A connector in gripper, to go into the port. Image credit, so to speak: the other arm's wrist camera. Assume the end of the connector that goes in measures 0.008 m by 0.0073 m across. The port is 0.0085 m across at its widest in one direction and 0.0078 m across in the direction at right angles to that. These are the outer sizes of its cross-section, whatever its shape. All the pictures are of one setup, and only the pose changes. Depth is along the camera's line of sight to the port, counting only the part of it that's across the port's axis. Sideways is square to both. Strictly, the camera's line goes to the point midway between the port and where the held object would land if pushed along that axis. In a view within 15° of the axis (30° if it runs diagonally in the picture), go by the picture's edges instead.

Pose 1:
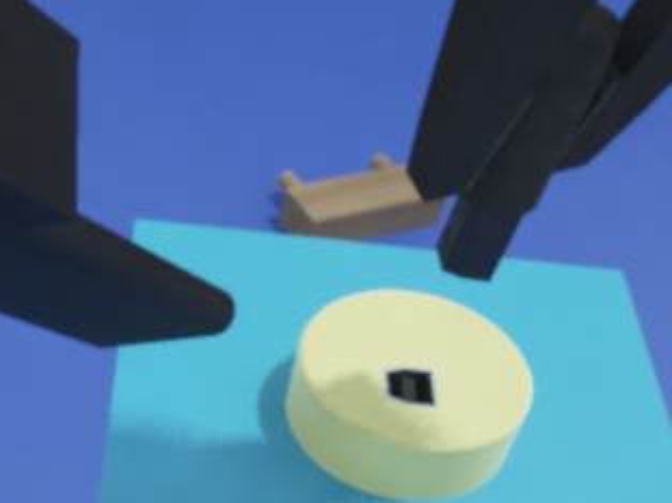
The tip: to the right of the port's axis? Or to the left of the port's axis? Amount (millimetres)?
Right, 1.1 mm

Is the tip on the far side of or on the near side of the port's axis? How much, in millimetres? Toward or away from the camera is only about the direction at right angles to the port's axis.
Near side, 4.2 mm

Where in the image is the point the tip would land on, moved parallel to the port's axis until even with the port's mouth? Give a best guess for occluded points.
[410, 403]

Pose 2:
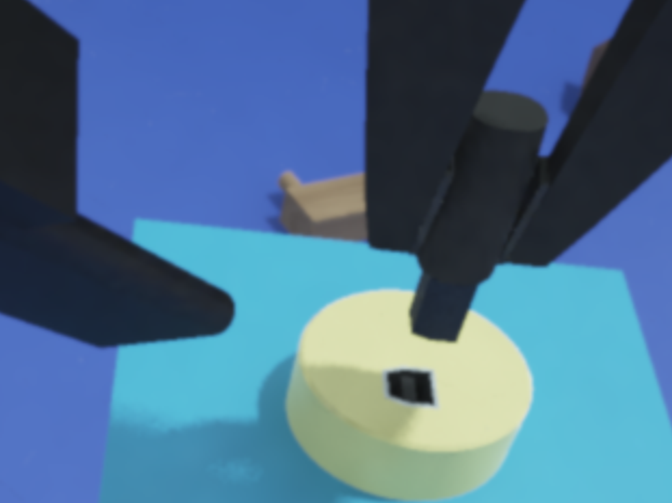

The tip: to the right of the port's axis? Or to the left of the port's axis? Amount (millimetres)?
0.0 mm

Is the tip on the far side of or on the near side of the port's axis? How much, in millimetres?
0.0 mm

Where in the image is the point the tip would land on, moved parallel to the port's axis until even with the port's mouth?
[410, 386]

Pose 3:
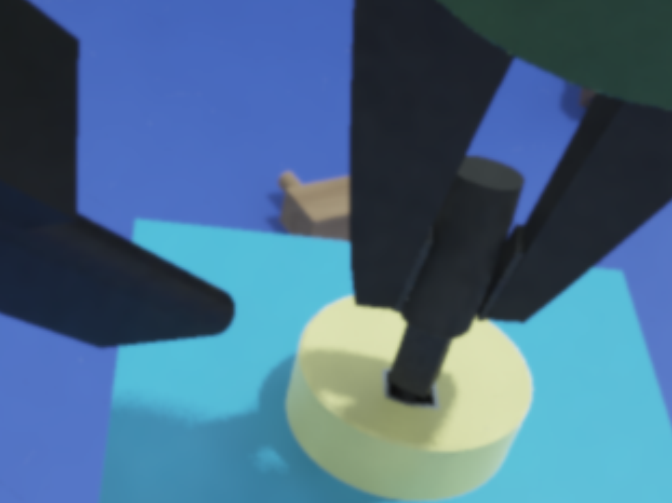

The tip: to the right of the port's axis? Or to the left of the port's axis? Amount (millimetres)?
0.0 mm

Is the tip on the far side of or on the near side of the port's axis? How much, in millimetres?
Far side, 0.1 mm

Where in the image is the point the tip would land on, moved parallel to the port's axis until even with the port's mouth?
[409, 385]
